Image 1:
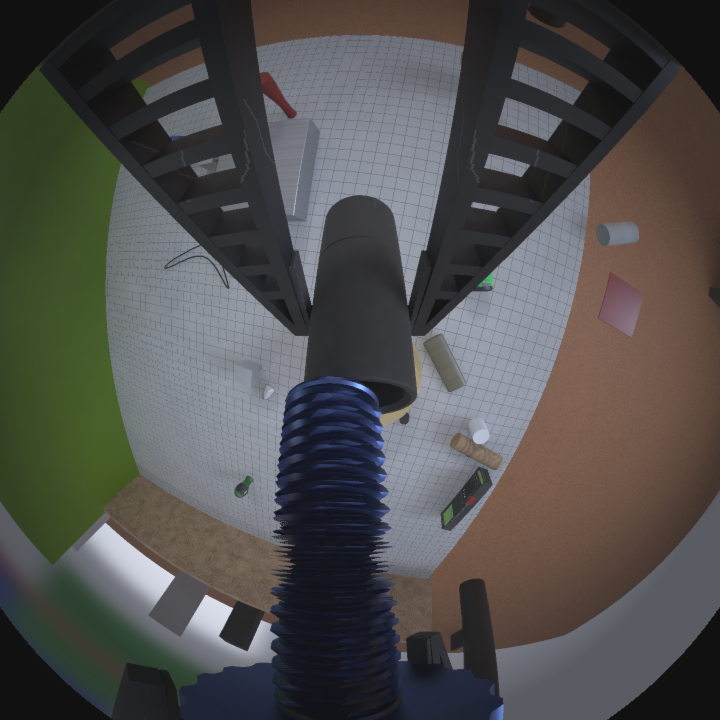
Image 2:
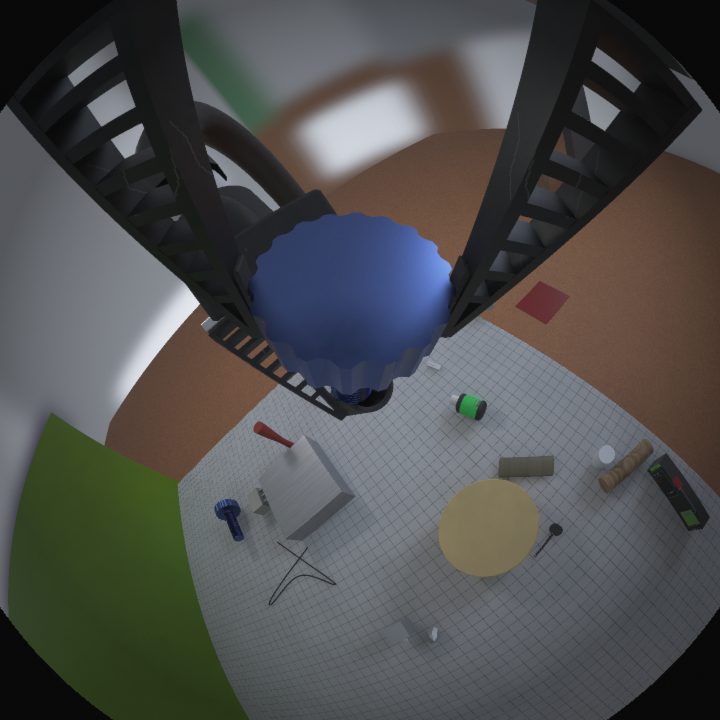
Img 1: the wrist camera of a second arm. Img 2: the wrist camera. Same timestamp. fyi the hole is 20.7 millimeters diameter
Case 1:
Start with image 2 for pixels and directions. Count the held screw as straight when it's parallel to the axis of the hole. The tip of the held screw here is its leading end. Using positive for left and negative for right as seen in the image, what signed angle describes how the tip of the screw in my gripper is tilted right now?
-9°
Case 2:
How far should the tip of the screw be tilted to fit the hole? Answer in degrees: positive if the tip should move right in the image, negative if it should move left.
-9°
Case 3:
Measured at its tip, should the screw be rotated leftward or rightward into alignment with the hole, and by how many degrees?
Leftward, 9°
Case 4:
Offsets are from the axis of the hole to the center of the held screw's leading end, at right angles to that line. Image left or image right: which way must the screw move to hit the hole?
Image right
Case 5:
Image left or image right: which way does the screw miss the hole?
Image left
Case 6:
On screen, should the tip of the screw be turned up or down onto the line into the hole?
up
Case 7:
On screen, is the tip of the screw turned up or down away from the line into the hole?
down
